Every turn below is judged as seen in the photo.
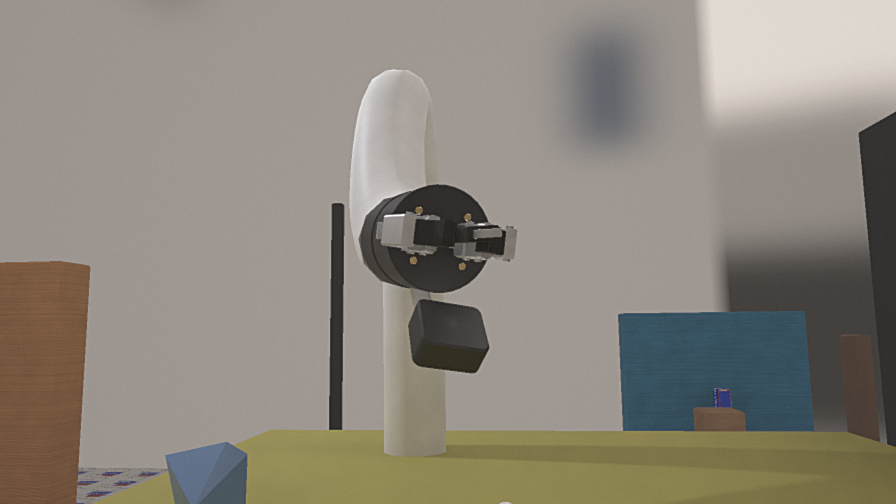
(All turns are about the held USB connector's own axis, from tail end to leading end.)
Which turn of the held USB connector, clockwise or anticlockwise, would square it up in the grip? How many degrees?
10.5° clockwise
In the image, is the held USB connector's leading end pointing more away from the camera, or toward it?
Toward
